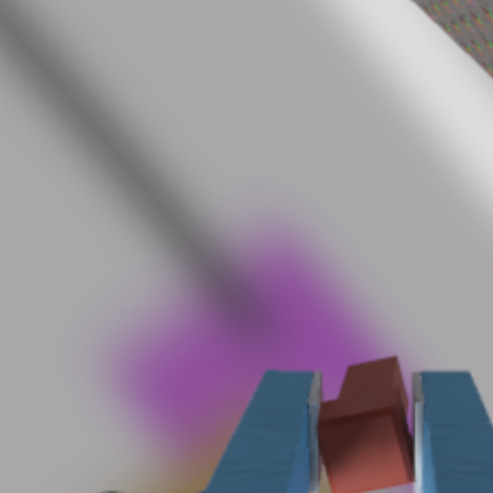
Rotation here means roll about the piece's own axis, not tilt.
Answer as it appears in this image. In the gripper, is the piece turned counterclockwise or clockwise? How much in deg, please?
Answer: 14° counterclockwise

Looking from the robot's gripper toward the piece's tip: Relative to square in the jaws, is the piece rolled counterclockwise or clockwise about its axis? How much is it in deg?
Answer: 14° counterclockwise

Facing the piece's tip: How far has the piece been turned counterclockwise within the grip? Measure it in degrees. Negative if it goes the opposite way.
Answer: -14
